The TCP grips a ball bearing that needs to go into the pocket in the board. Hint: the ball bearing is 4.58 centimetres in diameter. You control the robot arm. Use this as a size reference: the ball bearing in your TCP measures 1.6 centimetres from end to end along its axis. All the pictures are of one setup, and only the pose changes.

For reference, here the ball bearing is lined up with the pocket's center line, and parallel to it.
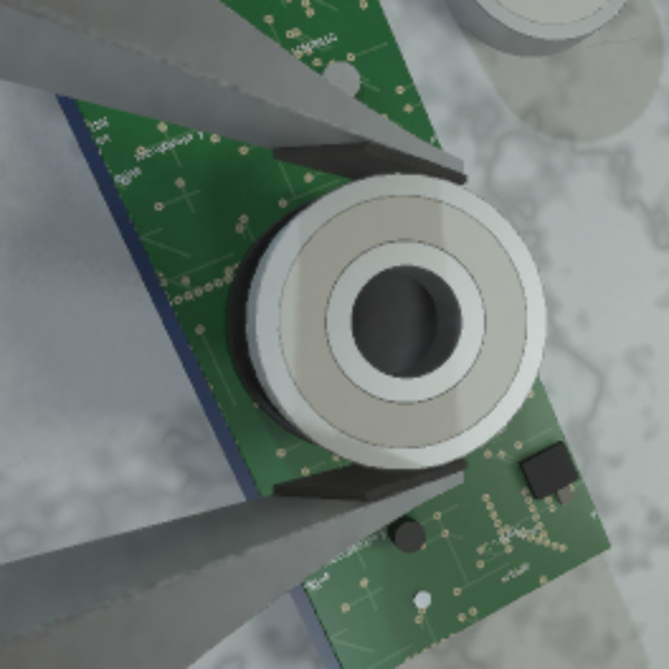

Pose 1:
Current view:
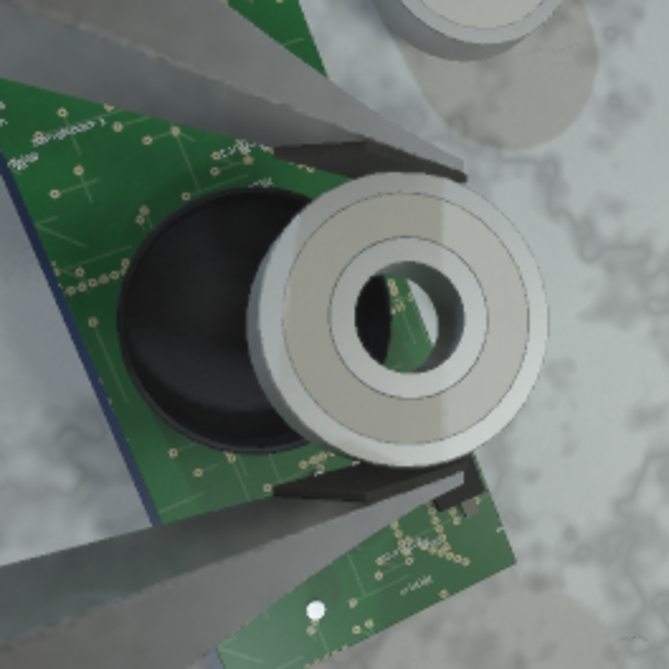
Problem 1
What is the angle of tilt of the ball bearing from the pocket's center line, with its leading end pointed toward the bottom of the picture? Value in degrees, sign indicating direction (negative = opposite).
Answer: 4.6
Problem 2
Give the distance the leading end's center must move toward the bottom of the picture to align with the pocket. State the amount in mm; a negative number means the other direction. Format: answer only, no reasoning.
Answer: -1.1
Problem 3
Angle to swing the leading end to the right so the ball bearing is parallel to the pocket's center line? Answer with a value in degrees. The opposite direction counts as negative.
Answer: 0.8
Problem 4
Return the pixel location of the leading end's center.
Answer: [387, 325]
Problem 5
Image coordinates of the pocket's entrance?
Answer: [260, 320]

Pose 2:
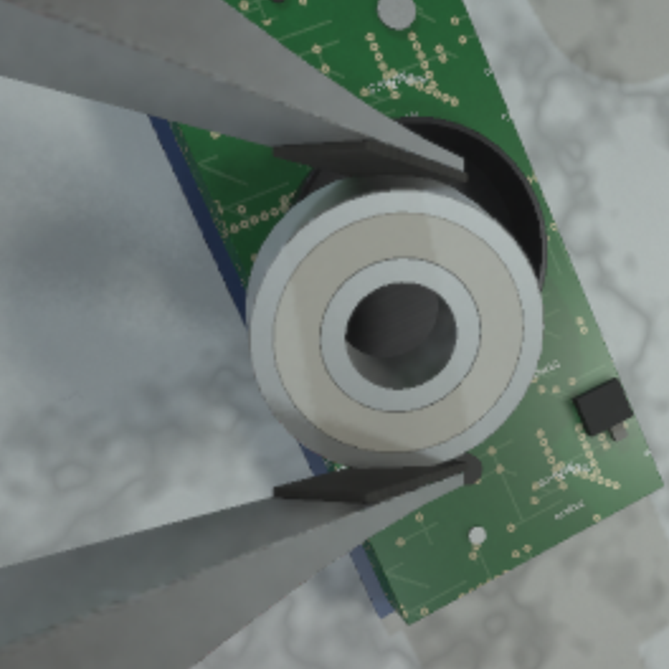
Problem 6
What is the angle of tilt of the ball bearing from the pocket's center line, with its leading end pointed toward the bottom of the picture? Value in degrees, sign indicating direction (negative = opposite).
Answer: -16.8
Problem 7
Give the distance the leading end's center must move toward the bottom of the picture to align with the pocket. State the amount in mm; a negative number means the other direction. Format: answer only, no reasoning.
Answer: -11.3
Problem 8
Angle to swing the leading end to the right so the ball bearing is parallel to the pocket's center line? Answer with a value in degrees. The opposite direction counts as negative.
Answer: -2.5
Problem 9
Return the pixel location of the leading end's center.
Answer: [386, 308]
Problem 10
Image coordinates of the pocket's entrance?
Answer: [424, 248]

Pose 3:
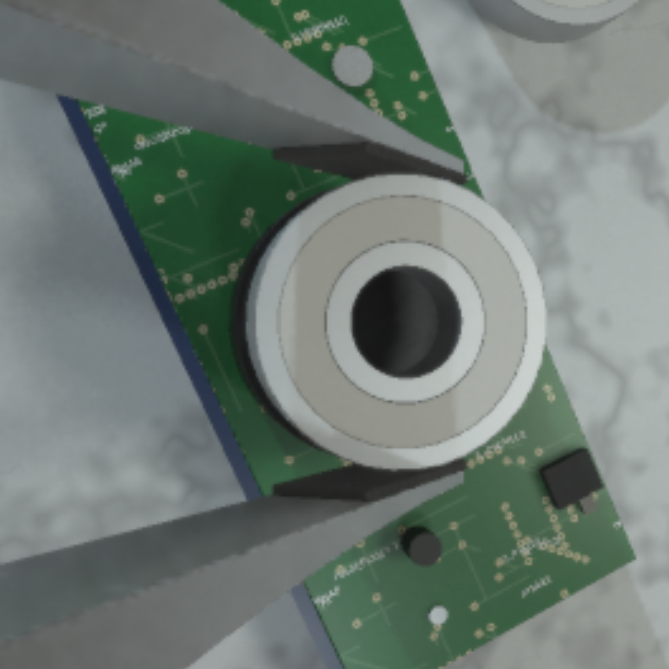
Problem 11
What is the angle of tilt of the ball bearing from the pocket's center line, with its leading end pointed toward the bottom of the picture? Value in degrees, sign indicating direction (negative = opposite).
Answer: -0.1
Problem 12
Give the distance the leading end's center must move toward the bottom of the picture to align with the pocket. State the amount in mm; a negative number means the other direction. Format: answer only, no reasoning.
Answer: 0.0
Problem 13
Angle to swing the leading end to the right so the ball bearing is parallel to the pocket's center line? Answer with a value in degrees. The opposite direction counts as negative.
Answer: -0.1
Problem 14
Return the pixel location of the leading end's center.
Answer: [387, 321]
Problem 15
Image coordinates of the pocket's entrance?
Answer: [378, 321]

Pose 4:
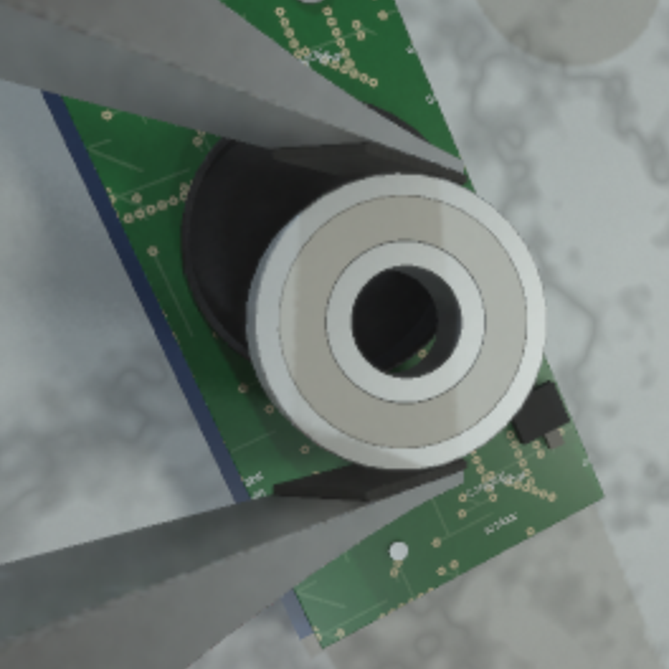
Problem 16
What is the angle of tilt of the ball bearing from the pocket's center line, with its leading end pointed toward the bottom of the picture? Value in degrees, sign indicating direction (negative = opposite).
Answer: 0.0
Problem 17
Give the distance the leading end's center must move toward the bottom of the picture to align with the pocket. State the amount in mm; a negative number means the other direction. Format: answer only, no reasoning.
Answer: -13.8
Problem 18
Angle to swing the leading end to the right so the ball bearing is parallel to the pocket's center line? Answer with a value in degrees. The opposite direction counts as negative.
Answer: 0.0
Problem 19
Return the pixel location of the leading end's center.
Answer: [387, 321]
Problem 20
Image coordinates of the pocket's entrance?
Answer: [331, 239]
